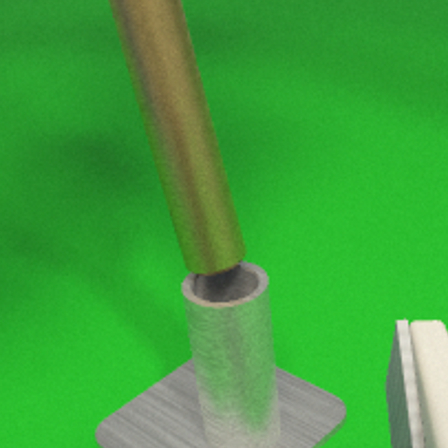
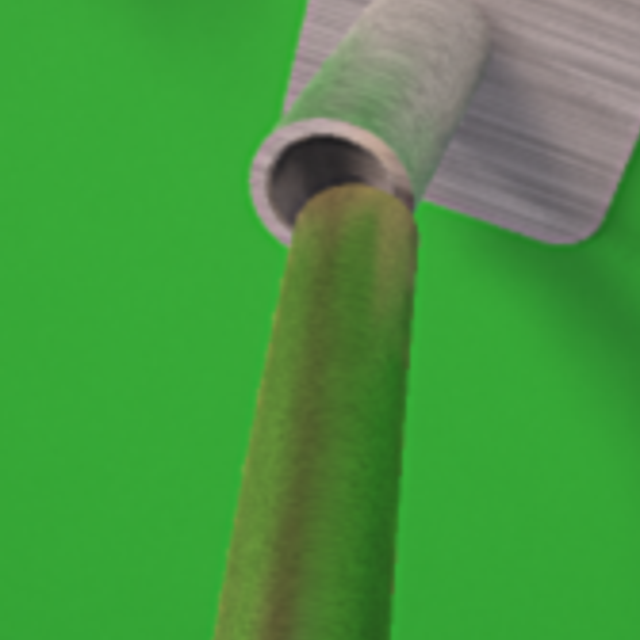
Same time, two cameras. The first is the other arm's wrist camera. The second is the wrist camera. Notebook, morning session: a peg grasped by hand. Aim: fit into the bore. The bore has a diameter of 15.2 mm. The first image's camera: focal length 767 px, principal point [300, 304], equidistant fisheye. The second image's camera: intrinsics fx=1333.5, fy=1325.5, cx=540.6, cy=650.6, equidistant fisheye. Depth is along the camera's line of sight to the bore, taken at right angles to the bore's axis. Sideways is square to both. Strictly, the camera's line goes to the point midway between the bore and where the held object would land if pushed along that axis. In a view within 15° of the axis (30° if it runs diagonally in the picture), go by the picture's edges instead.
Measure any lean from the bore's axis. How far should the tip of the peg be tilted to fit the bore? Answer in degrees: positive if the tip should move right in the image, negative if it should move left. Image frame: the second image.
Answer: +11°
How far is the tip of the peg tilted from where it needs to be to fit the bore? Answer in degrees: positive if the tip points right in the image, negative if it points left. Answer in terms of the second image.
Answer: -11°
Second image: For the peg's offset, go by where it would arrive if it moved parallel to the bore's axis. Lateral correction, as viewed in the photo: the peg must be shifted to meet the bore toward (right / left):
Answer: Left
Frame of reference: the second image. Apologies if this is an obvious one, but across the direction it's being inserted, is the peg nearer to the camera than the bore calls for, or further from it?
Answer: further
